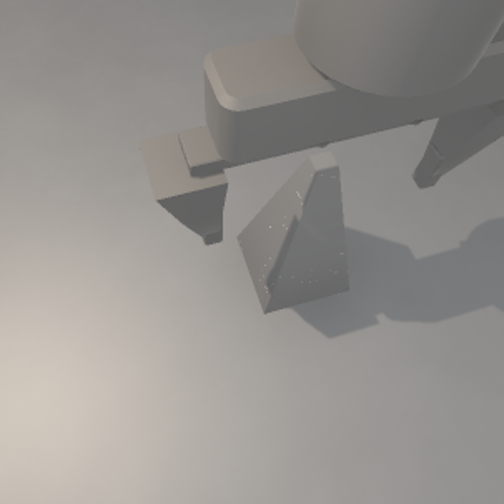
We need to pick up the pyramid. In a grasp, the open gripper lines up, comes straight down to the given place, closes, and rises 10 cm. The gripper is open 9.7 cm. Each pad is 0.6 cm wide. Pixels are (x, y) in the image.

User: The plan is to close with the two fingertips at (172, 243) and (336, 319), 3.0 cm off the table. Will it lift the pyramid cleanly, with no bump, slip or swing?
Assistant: No.
